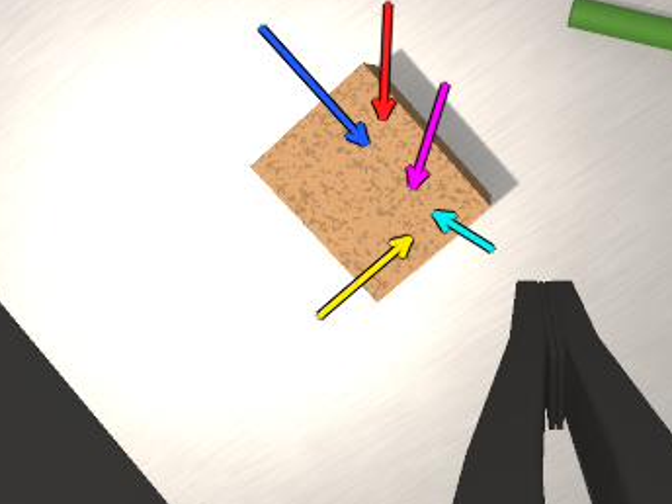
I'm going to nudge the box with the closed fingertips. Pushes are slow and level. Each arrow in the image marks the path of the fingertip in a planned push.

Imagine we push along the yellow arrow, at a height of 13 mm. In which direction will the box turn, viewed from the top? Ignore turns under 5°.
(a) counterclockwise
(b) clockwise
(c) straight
a
